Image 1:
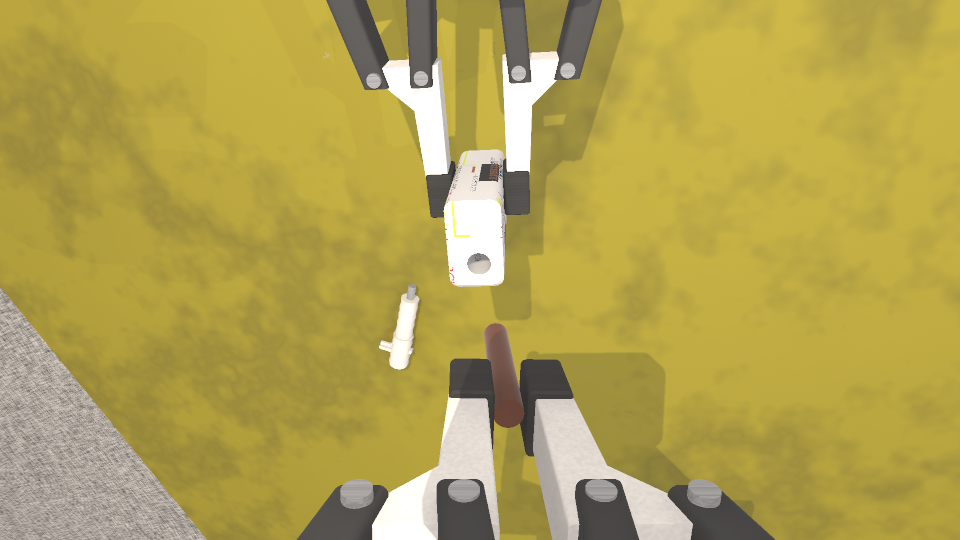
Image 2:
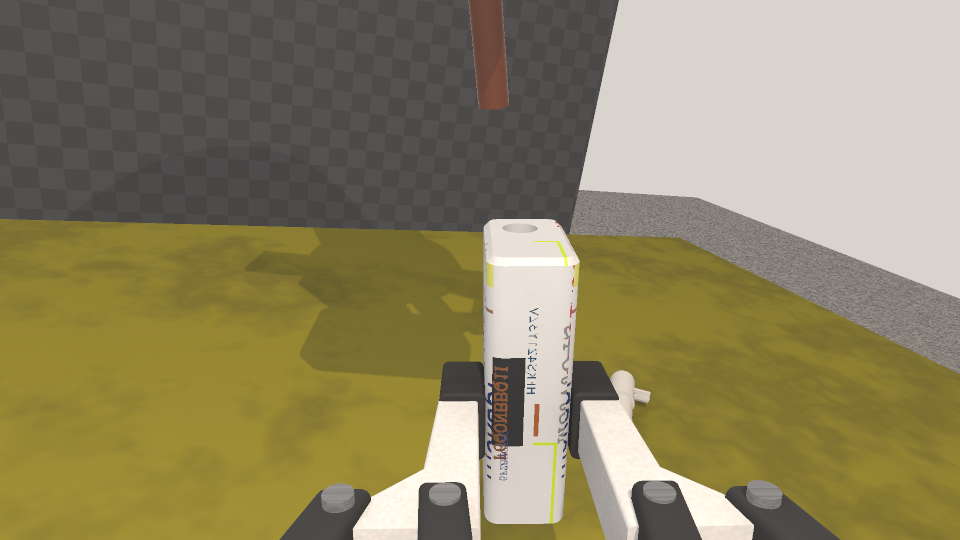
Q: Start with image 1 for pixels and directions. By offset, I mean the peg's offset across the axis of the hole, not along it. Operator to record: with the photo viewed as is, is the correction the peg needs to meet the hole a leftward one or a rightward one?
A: Leftward
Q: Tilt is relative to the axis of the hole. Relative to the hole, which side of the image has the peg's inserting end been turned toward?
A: Left
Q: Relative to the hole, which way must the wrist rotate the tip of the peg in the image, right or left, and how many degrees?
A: Right, 4.3 degrees
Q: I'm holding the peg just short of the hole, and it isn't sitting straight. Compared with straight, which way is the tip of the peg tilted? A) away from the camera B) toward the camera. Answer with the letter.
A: A
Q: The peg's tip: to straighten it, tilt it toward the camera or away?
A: Toward, by 10.9°.
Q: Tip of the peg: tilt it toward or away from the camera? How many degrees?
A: Toward, 10.9°
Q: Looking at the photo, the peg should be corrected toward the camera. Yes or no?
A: Yes
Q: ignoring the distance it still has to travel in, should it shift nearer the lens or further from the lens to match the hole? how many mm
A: nearer the lens, 9.7 mm
